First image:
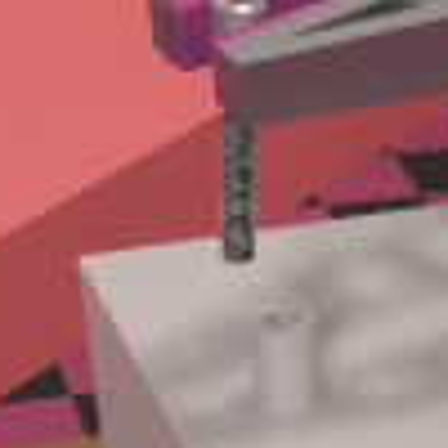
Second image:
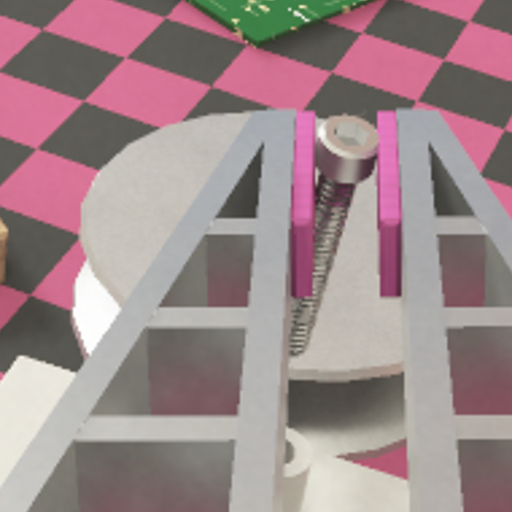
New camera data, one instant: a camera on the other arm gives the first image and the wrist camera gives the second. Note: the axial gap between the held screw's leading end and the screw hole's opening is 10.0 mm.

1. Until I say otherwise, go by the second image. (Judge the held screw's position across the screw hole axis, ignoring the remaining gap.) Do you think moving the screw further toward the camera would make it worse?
No
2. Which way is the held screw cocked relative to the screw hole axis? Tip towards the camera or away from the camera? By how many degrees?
away, 7 degrees
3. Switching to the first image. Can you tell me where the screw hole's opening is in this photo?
(282, 319)
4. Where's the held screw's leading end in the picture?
(237, 258)
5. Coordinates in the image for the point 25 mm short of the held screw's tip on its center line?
(238, 50)
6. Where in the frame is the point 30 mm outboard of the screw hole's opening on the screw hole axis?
(264, 89)
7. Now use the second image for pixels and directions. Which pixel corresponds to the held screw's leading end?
(289, 345)
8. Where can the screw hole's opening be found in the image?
(276, 450)
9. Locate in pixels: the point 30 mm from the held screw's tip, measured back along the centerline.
(349, 139)
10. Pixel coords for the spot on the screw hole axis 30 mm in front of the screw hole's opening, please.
(318, 226)
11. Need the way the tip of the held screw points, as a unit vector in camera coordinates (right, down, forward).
[-0.22, 0.77, 0.60]
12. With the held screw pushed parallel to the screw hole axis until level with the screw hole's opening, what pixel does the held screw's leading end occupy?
(276, 415)
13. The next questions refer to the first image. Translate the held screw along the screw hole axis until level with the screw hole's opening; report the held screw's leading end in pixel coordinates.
(244, 332)
